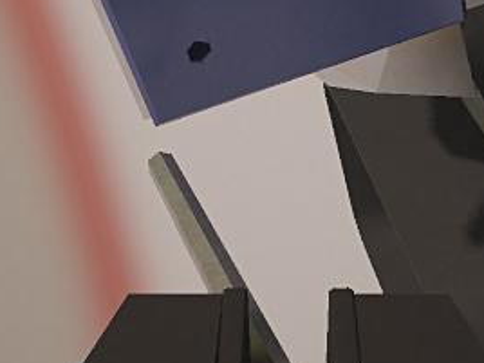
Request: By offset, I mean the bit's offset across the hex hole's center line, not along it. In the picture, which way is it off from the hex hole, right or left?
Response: left
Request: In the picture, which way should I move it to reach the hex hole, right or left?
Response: right
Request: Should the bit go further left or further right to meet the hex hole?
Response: right
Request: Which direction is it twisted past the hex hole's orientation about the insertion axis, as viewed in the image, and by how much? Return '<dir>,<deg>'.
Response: clockwise,13.9
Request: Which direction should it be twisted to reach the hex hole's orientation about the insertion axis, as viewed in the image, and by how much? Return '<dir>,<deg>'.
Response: counterclockwise,13.9
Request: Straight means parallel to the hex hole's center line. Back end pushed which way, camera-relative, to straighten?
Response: Away from the camera.
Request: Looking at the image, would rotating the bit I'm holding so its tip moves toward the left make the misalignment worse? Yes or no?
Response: Yes
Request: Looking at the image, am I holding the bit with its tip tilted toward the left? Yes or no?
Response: Yes
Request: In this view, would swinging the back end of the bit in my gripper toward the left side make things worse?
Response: No
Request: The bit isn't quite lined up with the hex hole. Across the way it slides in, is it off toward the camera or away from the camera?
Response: away
